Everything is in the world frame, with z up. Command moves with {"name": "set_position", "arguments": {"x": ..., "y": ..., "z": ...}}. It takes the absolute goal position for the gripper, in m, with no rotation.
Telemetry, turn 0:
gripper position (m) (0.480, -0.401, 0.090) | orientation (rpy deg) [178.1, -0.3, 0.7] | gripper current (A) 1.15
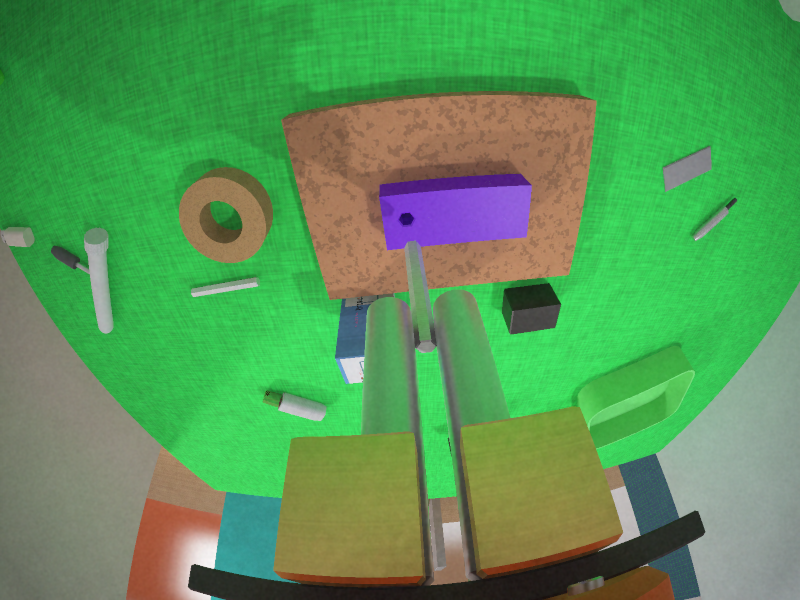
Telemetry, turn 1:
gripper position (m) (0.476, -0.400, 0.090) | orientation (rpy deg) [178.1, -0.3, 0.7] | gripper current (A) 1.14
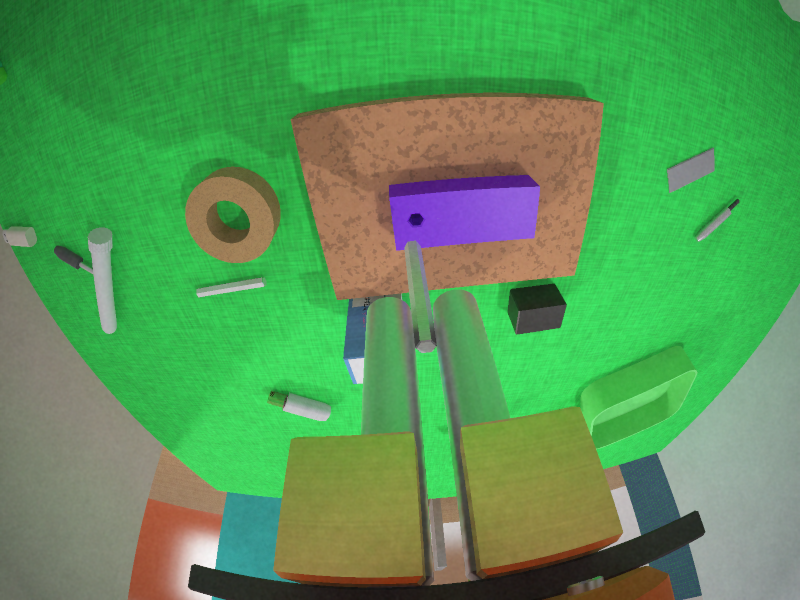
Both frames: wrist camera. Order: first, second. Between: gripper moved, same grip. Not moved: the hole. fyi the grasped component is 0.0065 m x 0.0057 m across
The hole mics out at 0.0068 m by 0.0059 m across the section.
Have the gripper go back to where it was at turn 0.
{"name": "set_position", "arguments": {"x": 0.480, "y": -0.401, "z": 0.090}}
